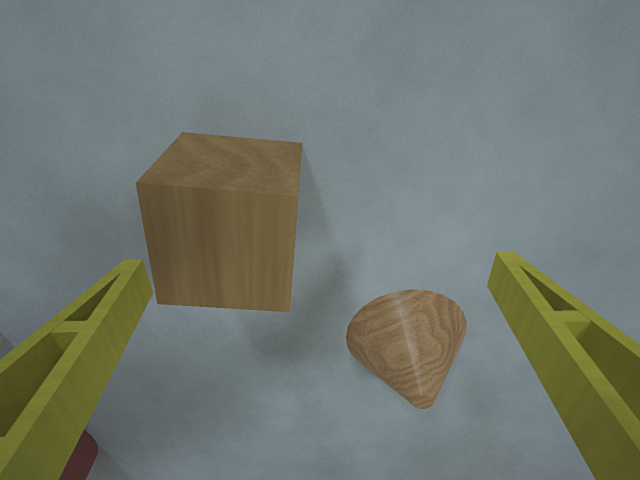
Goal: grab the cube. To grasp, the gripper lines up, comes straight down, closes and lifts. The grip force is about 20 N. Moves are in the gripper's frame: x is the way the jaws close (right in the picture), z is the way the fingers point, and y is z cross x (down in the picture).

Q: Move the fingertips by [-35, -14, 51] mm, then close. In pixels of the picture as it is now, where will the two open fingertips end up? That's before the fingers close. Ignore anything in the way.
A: [93, 163] and [352, 158]

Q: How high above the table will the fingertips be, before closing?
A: 20 mm

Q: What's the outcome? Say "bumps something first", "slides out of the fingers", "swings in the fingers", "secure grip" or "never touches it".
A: secure grip

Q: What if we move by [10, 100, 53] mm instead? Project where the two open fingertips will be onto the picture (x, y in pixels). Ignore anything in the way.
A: [251, 360] and [430, 356]

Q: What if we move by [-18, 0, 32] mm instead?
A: [129, 220] and [404, 214]

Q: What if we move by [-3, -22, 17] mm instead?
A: [138, 178] and [473, 171]

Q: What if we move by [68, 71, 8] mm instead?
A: [372, 400] and [613, 395]
